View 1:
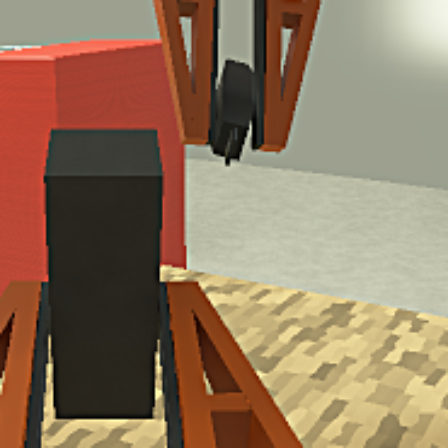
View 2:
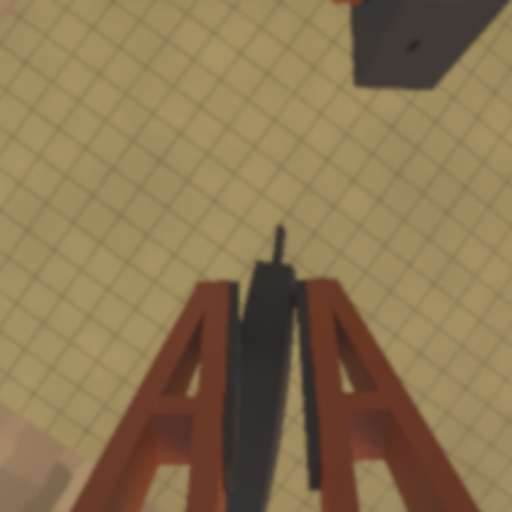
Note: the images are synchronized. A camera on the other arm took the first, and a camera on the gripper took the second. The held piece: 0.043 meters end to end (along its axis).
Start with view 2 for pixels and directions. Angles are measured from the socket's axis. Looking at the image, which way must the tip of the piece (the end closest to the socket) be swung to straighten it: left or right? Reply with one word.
left

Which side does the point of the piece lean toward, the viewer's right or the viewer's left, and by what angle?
The viewer's right, 8°

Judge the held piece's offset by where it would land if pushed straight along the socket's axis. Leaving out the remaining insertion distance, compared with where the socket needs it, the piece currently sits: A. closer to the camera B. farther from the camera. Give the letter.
A

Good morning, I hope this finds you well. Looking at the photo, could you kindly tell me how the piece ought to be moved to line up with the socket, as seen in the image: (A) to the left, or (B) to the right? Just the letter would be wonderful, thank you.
B

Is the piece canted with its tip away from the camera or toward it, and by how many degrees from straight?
Tip away from the camera, 2°

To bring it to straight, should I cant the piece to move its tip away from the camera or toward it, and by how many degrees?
Tip toward the camera, 2°

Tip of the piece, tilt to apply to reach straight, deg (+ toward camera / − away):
2°
